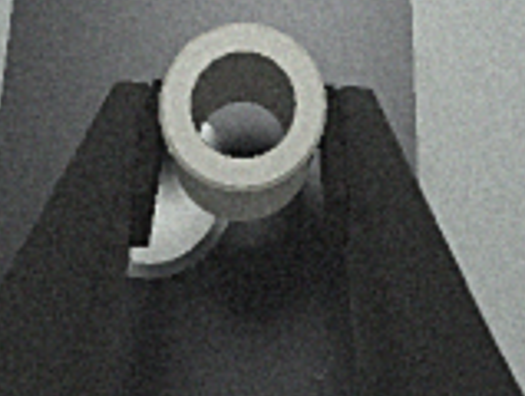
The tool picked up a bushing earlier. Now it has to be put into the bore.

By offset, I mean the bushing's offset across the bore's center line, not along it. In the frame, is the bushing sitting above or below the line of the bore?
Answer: Above
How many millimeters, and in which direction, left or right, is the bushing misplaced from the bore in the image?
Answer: 14.8 mm, right
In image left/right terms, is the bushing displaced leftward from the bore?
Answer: No
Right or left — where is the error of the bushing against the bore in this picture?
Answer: Right
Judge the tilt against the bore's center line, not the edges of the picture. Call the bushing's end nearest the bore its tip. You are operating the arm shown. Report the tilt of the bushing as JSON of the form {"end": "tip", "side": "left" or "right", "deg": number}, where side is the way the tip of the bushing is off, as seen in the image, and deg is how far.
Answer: {"end": "tip", "side": "left", "deg": 4}
